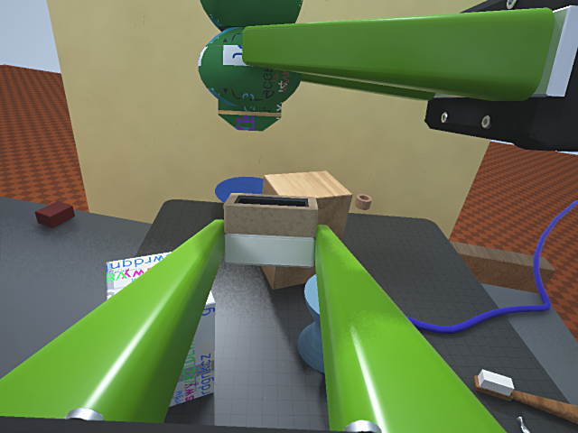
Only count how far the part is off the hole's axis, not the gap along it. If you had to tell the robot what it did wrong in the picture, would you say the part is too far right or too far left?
I'd say it's too far left.
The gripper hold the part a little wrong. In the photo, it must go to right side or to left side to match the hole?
Right side
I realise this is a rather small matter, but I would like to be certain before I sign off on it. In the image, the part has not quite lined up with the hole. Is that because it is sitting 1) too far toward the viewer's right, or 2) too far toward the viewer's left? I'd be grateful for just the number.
2
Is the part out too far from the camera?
Yes
